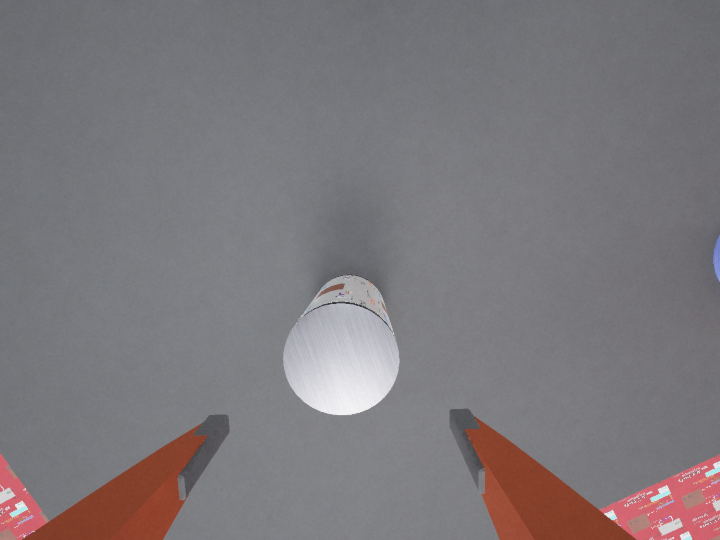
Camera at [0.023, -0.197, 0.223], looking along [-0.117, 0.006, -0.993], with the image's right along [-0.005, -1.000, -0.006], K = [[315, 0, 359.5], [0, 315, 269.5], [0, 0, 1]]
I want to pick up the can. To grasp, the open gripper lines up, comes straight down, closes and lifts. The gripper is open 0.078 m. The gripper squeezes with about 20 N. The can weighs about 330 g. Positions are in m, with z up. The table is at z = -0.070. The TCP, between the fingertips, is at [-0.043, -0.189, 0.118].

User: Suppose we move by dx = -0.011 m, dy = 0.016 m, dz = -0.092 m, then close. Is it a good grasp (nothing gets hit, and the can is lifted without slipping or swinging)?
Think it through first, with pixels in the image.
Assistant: Open fingertips: [264, 354] and [384, 351]
Their height above the table: 0.097 m
Way in: a finger hits the can at [388, 372].
Answer: No

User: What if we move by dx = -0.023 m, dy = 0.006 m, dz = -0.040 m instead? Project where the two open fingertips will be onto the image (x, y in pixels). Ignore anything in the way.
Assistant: [253, 419] and [413, 415]

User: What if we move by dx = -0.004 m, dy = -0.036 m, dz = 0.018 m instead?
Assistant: [324, 471] and [585, 465]

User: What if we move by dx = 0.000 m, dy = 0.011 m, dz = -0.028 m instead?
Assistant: [229, 386] and [406, 381]

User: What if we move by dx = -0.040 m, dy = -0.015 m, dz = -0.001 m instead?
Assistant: [275, 522] and [484, 517]

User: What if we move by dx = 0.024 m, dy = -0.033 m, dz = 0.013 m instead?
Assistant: [313, 377] and [571, 370]

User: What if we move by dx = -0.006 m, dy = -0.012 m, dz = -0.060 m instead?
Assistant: [298, 367] and [440, 363]

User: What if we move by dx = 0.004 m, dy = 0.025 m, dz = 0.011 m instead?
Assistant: [136, 433] and [379, 427]

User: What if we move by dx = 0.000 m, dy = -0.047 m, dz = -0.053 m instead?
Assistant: [361, 362] and [511, 358]
